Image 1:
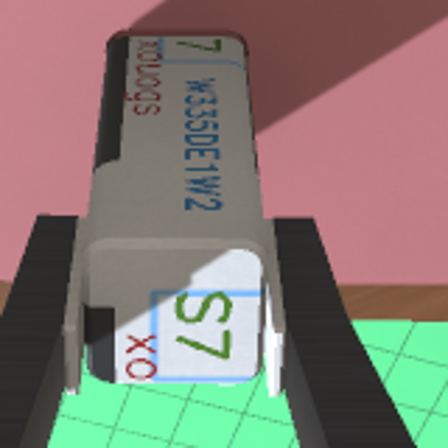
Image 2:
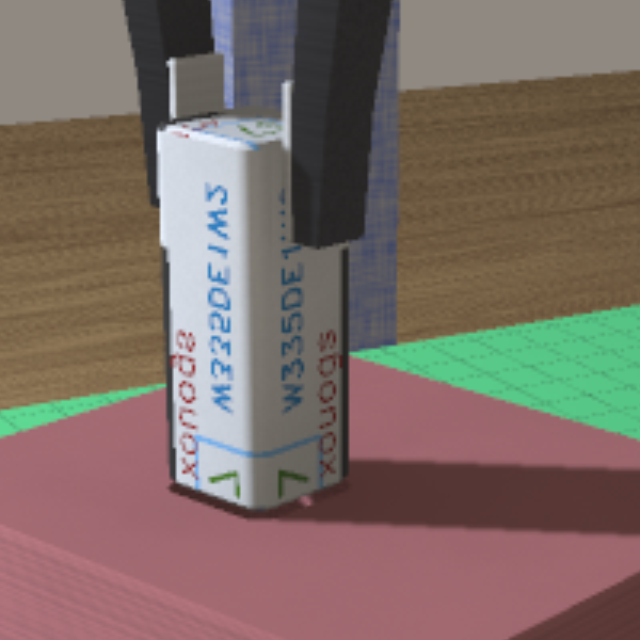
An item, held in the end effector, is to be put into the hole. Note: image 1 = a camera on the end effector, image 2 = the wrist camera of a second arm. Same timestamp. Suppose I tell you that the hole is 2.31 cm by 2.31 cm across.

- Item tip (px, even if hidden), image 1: (176, 96)
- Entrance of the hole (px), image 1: (176, 92)
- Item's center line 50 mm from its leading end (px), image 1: (174, 279)
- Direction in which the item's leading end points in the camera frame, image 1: [0.01, -0.49, 0.87]
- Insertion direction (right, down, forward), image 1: [0.01, -0.49, 0.87]
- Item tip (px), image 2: (259, 479)
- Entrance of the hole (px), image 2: (260, 486)
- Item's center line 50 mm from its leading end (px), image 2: (254, 175)
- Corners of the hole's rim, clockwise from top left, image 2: (158, 487), (260, 451), (360, 485), (260, 524)
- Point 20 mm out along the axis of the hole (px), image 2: (258, 369)
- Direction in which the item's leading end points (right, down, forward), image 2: [-0.04, 0.92, 0.39]
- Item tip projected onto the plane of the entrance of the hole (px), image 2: (259, 486)
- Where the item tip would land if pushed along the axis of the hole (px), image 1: (176, 93)
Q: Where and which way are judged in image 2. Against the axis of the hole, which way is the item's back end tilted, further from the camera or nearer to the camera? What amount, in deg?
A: 0°
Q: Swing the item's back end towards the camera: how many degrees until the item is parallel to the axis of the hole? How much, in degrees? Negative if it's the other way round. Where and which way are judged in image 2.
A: 0
